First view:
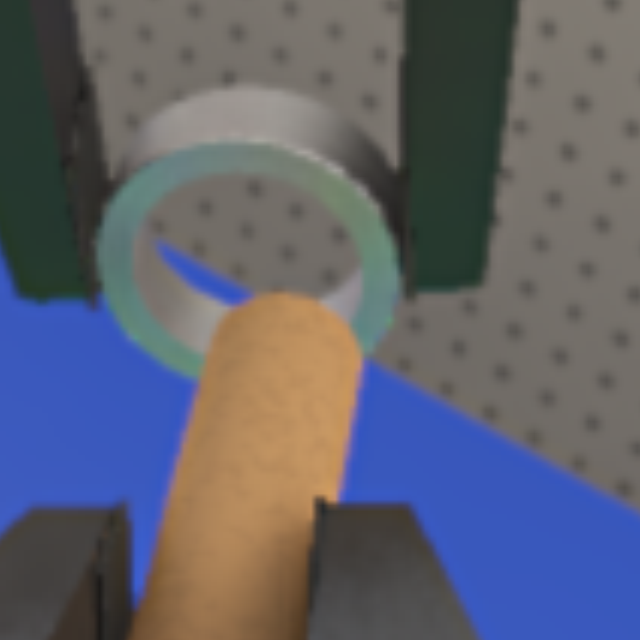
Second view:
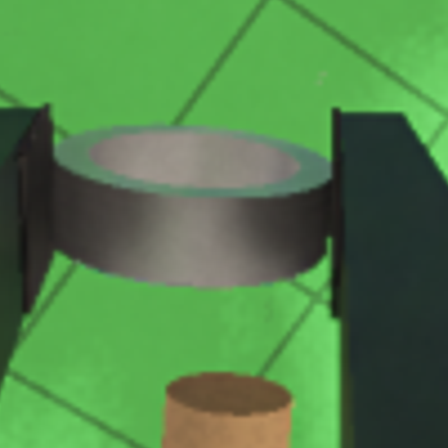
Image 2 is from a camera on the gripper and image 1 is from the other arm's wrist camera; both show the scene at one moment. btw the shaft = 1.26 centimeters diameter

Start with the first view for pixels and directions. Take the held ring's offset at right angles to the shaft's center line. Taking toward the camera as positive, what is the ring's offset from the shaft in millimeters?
-2 mm
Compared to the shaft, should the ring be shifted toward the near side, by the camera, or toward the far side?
Toward the near side, 2 mm.
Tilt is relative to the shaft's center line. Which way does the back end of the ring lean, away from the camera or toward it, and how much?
Toward the camera, 3 degrees.
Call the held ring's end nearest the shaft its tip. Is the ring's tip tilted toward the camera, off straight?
No.
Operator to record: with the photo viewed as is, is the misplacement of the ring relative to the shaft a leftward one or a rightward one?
Leftward
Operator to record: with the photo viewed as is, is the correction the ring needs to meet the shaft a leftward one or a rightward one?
Rightward
